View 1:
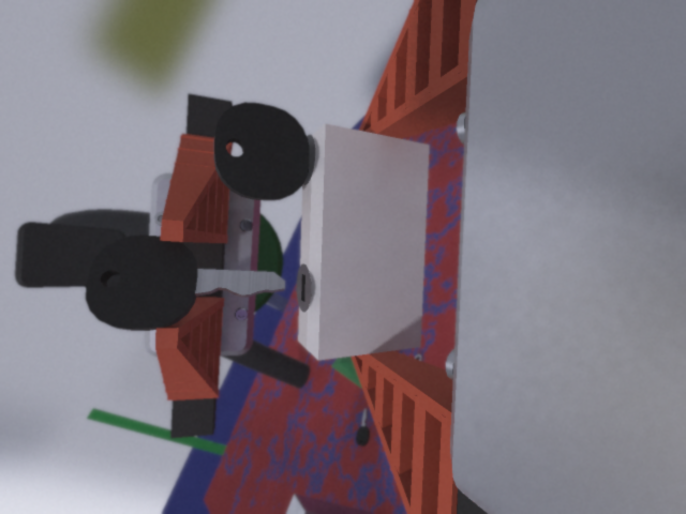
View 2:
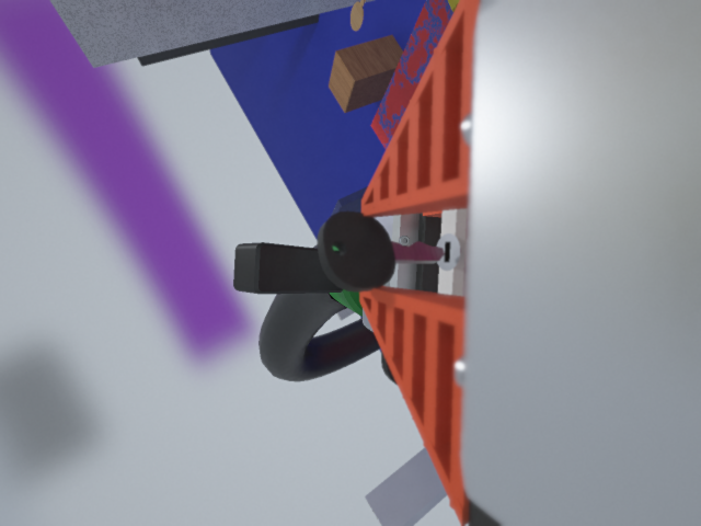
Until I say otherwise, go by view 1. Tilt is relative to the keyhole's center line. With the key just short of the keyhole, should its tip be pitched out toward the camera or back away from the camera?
Back away from the camera

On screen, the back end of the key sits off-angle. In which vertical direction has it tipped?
Up

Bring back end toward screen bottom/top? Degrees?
Toward screen bottom, 3°

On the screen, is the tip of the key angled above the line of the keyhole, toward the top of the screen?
No

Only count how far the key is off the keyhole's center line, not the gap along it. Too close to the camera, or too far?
Too far.

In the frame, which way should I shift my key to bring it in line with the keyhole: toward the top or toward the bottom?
bottom
